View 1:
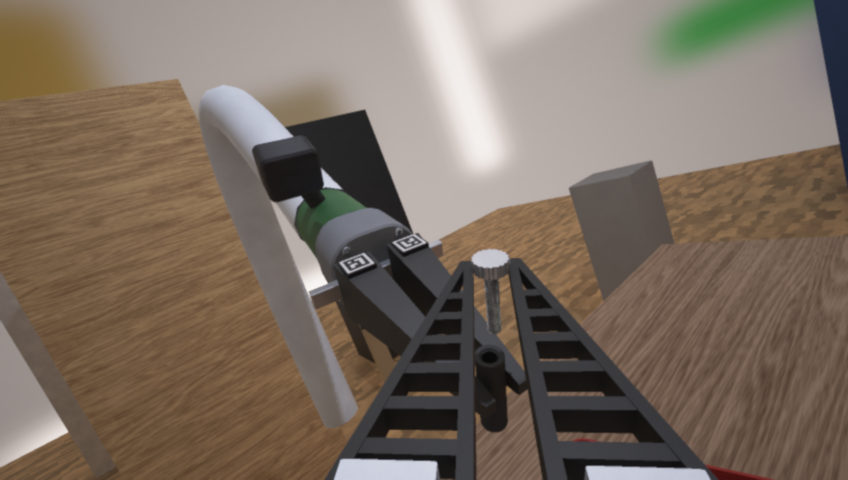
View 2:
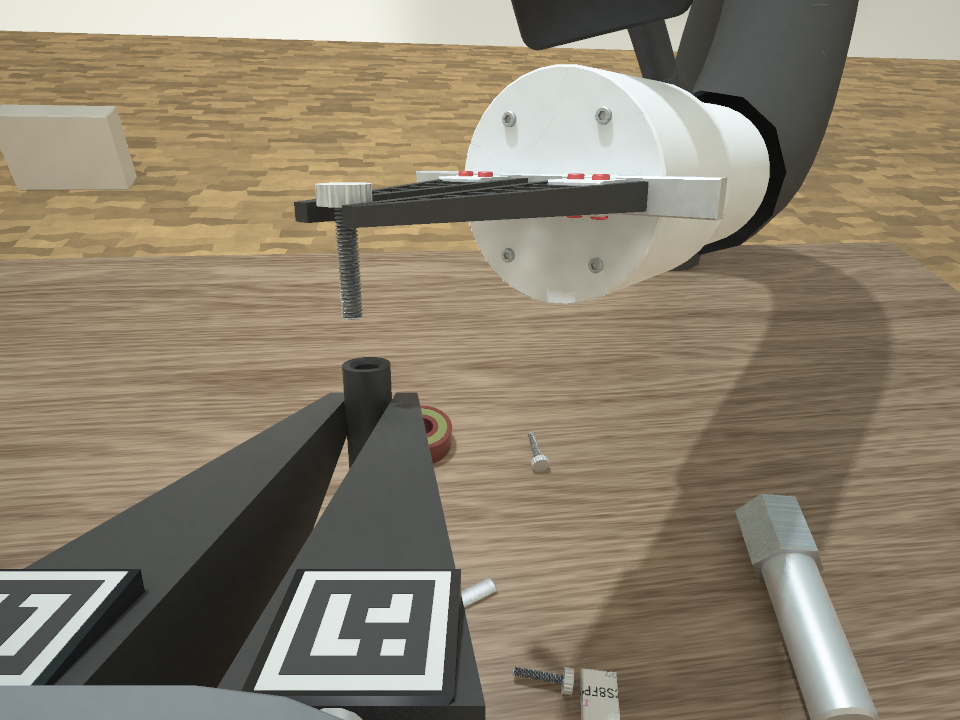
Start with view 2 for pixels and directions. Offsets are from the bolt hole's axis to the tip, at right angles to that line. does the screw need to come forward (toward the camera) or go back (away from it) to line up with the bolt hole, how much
forward, 1.1 mm
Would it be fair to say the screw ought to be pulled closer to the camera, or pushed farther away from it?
pulled
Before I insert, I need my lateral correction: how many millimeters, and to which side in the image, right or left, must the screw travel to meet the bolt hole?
2.4 mm, right
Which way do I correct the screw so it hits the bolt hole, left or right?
right
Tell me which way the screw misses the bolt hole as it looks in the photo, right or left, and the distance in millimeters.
Left, 2.4 millimeters
